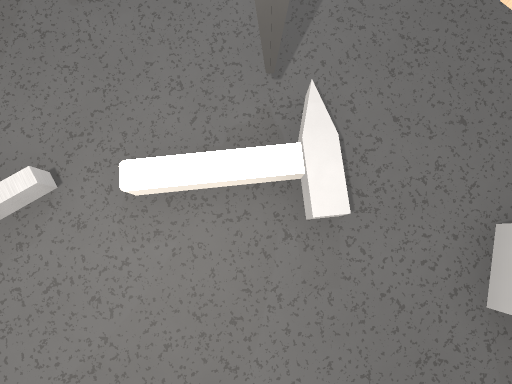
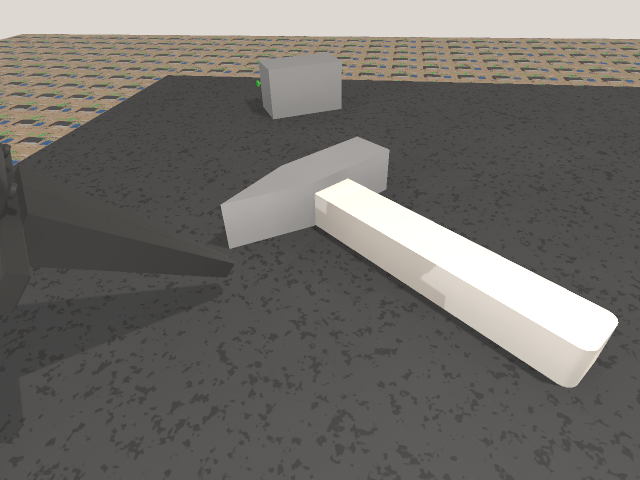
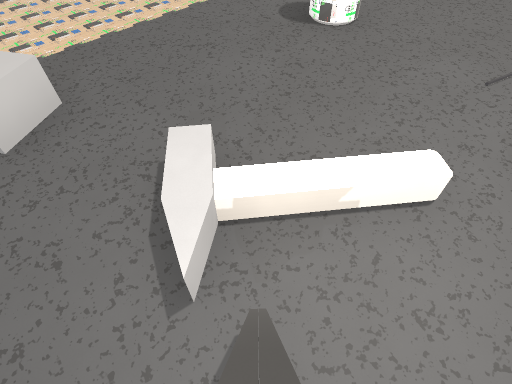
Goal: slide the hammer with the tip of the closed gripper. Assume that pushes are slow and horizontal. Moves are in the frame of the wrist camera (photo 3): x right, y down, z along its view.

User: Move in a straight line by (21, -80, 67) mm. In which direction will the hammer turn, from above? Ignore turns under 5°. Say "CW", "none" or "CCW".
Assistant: CCW

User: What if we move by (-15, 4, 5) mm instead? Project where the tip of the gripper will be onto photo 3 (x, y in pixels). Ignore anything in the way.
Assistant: (228, 319)

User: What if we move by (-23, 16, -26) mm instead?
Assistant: (200, 381)

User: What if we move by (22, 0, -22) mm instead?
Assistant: (311, 336)
